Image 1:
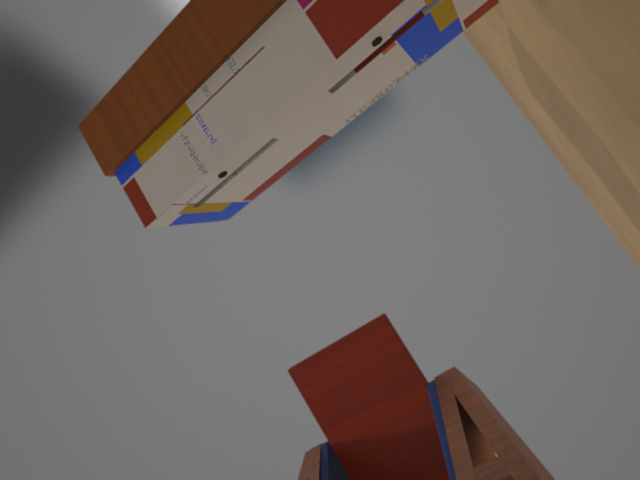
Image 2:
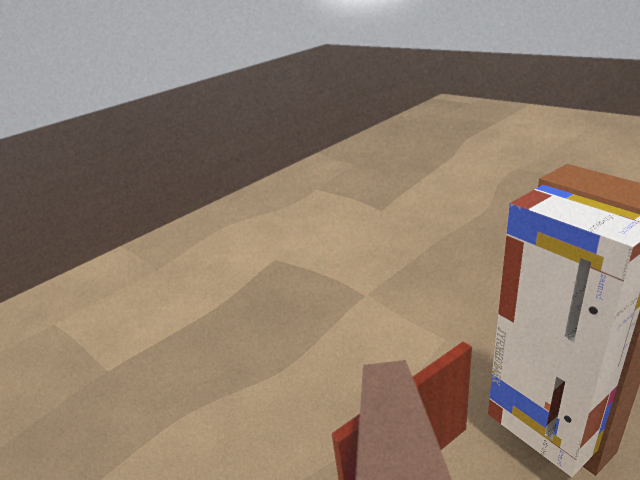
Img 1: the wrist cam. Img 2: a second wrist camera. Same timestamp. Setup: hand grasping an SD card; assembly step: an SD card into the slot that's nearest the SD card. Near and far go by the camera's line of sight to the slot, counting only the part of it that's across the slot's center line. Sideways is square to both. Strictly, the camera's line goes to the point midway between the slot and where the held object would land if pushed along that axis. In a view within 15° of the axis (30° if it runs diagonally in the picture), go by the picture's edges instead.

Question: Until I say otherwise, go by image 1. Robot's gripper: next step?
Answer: It's lined up and straight, so push it straight in.
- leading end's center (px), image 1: (334, 342)
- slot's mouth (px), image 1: (233, 174)
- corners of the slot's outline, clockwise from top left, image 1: (191, 207), (272, 137), (279, 139), (199, 207)
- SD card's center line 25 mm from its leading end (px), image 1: (403, 457)
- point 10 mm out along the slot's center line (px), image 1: (257, 214)
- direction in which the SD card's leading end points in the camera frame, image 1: [-0.52, -0.84, 0.14]
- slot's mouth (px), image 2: (576, 302)
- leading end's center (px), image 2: (465, 387)
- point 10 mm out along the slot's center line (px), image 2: (552, 320)
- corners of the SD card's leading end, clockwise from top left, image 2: (463, 340), (472, 346), (466, 429), (459, 422)
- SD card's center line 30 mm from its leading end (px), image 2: (350, 475)
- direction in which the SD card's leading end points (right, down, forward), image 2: [0.80, -0.38, 0.46]
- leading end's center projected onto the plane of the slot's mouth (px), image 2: (576, 301)
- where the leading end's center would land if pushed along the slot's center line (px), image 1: (233, 175)
